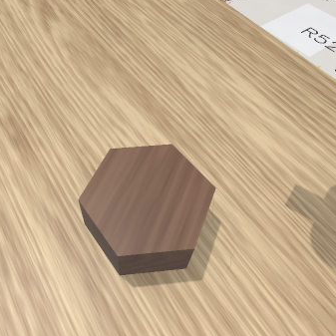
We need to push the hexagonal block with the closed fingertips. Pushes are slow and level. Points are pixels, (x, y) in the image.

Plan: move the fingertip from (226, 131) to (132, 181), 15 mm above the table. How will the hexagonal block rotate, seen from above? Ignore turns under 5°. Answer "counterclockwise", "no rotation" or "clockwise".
counterclockwise
